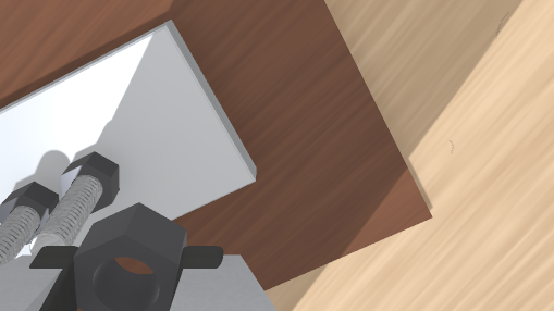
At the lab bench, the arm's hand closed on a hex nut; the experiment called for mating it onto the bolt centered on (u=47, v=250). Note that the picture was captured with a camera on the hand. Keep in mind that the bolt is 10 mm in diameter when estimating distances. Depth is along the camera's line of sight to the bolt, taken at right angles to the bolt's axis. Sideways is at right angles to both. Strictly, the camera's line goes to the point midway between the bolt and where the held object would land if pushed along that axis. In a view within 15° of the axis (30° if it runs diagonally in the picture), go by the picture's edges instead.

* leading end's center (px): [140, 248]
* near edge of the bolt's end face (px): [54, 235]
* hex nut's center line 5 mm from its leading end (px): [132, 269]
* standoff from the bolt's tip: 36.6 mm
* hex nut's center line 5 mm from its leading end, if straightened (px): [133, 268]
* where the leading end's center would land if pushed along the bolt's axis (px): [176, 150]
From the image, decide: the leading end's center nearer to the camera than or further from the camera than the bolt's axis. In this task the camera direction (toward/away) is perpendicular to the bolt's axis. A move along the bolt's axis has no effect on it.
nearer
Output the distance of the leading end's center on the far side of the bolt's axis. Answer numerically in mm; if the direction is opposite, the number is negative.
-41.7
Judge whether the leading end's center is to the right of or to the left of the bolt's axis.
right
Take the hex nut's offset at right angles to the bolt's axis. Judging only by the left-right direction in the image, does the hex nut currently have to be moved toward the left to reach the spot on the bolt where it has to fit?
Yes
